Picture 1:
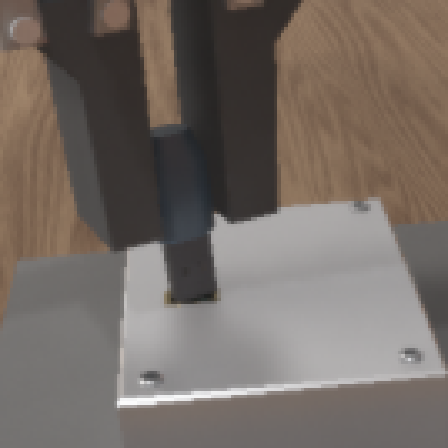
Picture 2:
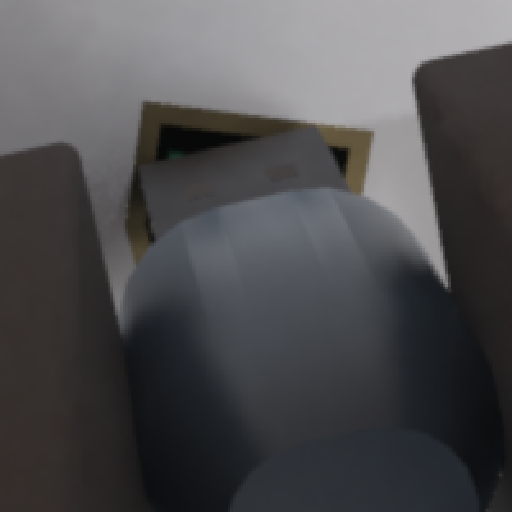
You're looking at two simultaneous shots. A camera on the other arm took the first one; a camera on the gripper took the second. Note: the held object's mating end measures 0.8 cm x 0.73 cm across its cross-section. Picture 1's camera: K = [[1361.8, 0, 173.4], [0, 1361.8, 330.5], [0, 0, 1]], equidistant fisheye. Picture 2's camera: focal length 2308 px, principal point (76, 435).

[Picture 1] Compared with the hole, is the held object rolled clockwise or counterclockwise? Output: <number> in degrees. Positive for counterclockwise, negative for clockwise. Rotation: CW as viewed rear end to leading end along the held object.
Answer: 20

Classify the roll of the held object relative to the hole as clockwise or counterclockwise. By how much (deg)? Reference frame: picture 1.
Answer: 20 degrees counterclockwise

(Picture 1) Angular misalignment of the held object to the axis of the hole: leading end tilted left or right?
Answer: right

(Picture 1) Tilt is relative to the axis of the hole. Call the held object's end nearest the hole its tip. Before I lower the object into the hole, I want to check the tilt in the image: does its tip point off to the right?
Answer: Yes

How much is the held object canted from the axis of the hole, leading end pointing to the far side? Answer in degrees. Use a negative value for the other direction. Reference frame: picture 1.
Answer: -1
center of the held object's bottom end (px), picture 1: (191, 291)
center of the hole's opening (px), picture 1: (191, 292)
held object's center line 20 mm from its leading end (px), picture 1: (175, 191)
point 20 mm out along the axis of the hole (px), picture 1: (181, 193)
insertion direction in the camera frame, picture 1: [0.10, 0.89, 0.45]
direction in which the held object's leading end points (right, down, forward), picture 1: [0.15, 0.89, 0.43]
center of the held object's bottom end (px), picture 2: (242, 221)
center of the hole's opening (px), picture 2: (241, 219)
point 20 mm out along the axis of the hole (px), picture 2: (277, 372)
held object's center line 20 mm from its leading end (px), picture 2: (303, 389)
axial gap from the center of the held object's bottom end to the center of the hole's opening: 0 mm
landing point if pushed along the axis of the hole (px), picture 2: (241, 219)
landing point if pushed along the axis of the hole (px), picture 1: (191, 292)
